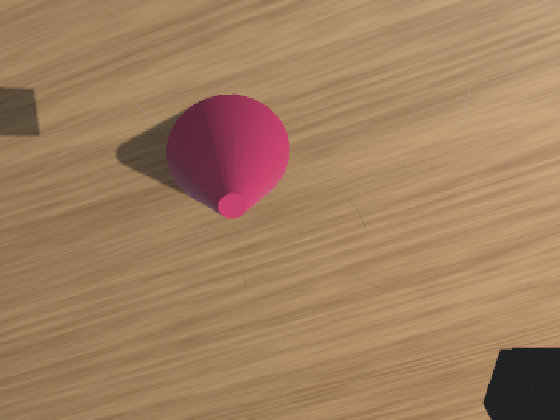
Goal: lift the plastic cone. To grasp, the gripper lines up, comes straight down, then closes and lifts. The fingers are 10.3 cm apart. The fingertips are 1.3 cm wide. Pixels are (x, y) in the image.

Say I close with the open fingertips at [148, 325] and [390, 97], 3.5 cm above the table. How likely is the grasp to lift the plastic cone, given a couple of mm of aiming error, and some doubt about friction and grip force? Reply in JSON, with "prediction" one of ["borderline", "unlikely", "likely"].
{"prediction": "borderline"}
